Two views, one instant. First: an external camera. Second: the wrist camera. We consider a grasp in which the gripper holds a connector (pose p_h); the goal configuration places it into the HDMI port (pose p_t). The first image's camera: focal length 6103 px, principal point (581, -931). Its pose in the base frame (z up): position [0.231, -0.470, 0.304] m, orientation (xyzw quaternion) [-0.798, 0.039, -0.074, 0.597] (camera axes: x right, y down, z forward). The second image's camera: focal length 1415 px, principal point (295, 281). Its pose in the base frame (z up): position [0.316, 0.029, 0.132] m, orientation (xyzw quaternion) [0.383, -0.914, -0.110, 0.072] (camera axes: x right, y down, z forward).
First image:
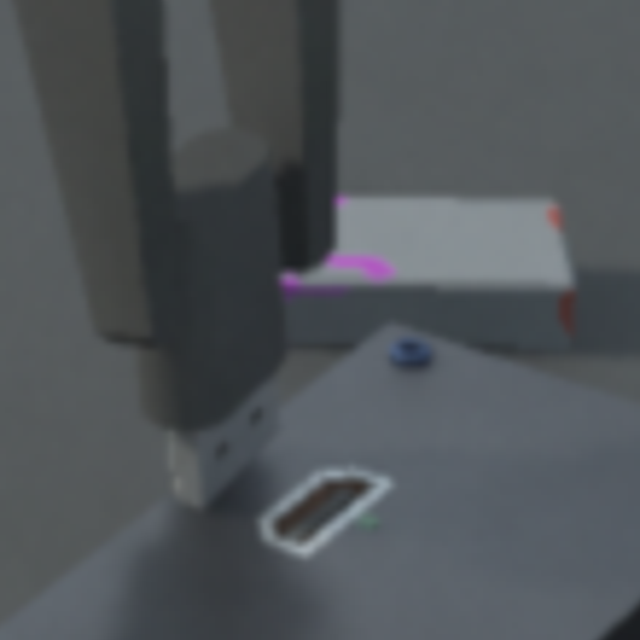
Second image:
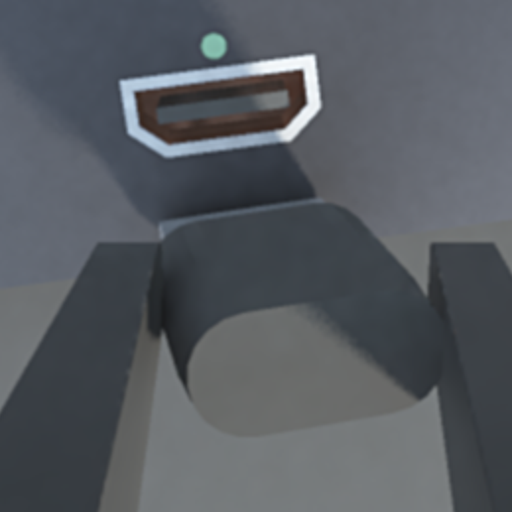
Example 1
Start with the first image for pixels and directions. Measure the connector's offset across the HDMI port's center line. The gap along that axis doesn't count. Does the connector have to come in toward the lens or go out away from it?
in
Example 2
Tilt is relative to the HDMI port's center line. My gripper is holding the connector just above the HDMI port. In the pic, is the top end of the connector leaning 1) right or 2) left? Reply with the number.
2
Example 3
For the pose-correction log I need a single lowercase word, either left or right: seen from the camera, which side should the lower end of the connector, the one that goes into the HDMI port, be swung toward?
left
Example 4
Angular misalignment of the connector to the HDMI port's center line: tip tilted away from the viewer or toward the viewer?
Away
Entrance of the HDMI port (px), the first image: (319, 508)
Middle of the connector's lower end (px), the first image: (222, 465)
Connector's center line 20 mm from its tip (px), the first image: (207, 285)
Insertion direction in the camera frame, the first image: [-0.07, 0.96, 0.28]
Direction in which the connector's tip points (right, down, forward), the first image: [0.05, 0.93, 0.36]
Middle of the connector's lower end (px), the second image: (242, 234)
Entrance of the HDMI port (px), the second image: (222, 108)
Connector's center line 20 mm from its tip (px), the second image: (286, 306)
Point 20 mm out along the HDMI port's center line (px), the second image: (222, 147)
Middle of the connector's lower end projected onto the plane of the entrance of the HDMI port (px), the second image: (242, 231)
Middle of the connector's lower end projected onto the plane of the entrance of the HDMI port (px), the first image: (221, 475)
